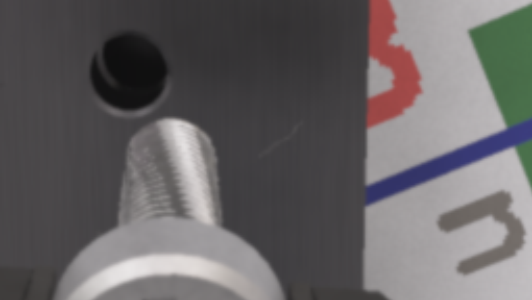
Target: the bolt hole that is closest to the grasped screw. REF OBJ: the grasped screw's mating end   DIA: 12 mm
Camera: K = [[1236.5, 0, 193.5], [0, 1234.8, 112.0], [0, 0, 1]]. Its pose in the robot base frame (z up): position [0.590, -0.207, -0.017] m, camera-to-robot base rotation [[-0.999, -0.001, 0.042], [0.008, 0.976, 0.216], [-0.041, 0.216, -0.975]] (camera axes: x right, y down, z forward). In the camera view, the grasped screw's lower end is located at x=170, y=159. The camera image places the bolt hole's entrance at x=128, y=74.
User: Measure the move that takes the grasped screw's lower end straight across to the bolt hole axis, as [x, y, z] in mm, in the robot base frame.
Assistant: [8.8, -4.6, 0.0]

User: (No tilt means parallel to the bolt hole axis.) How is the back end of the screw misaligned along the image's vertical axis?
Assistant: Tilted down

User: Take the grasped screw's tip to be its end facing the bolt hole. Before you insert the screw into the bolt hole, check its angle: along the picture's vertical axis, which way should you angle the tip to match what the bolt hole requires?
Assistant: Down

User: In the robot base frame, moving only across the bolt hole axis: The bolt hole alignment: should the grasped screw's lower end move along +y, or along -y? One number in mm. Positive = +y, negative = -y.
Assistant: -4.6

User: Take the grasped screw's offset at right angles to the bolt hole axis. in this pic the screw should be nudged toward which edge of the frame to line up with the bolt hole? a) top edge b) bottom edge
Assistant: a

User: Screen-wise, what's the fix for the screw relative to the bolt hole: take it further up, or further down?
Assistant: Take it further up on the screen.

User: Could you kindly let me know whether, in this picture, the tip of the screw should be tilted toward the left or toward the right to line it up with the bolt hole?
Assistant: The tip should be tilted toward the right.

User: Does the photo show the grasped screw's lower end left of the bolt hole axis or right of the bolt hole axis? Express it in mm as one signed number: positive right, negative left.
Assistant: 8.9

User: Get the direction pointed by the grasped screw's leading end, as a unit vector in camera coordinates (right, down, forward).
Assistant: [-0.02, -0.31, 0.95]

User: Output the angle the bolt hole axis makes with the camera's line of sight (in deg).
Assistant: 12°

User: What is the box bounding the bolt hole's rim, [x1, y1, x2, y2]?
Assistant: [89, 35, 167, 112]

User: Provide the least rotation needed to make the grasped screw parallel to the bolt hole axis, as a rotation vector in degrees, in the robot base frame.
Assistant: [6, 3, 0]

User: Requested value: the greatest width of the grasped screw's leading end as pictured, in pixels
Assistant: 88 px

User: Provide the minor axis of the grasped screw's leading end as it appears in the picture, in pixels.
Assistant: 82 px

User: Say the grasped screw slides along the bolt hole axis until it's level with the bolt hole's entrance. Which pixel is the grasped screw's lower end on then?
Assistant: x=183, y=102
